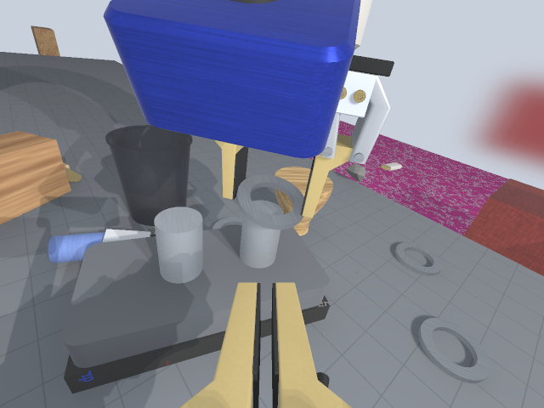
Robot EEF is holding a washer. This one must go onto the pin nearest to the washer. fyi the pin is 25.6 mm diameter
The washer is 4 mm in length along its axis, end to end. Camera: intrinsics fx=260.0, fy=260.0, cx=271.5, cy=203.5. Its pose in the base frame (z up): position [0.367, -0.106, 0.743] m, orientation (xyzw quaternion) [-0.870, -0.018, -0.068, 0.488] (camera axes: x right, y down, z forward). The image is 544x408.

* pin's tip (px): (263, 210)
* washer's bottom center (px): (271, 202)
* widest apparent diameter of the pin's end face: 40 px
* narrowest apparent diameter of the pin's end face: 22 px
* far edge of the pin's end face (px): (265, 200)
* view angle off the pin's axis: 57 deg
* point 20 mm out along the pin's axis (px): (267, 182)
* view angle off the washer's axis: 47 deg
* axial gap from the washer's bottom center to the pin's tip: 7 mm
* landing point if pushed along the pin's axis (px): (269, 212)
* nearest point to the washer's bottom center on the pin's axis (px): (265, 200)
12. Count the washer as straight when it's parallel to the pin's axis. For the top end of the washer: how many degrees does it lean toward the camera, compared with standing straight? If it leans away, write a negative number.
+13°
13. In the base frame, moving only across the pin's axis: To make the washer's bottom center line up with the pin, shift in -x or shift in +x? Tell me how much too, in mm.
4 mm -x
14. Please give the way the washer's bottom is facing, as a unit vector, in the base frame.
[-0.12, 0.23, -0.97]
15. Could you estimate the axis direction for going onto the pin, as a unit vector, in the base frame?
[0.00, 0.00, -1.00]
